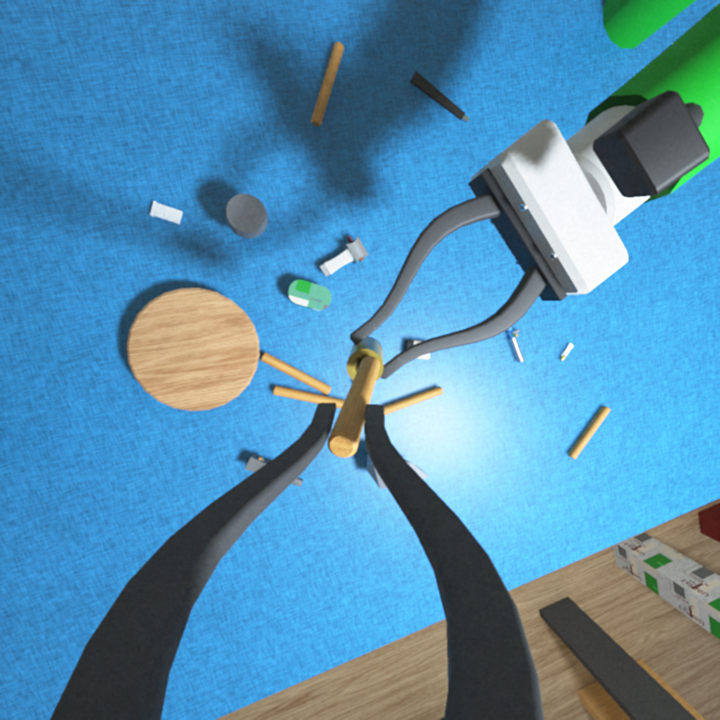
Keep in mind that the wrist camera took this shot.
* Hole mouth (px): [364, 367]
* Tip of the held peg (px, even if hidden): [370, 364]
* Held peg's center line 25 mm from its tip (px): [364, 380]
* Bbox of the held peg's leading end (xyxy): [363, 357, 377, 371]
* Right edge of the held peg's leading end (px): [377, 364]
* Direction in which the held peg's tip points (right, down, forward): [0.15, -0.33, 0.93]
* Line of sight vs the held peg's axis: 21 deg
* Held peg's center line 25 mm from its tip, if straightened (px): [369, 376]
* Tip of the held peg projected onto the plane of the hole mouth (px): [370, 363]

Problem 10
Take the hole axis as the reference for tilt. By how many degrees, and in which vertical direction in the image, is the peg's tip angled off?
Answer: 5° up

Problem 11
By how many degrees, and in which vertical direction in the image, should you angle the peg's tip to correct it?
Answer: 5° down

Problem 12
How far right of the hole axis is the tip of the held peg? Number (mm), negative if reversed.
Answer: 3

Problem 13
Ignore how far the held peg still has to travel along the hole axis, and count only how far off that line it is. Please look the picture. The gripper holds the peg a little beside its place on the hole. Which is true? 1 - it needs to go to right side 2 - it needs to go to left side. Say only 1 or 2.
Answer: 2

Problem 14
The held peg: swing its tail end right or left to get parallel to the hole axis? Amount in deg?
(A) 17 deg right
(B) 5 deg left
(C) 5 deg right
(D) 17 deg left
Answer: C

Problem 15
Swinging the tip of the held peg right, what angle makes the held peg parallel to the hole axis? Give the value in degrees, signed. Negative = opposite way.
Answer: -5

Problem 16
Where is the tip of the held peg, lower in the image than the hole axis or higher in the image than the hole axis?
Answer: Higher
